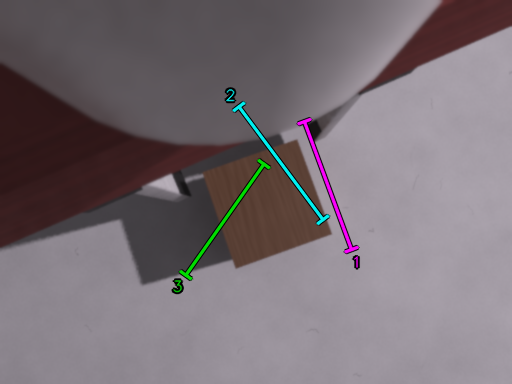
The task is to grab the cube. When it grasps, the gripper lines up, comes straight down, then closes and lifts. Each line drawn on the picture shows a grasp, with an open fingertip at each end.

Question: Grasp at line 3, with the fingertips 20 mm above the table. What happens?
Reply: A finger hits the cube on the way in.
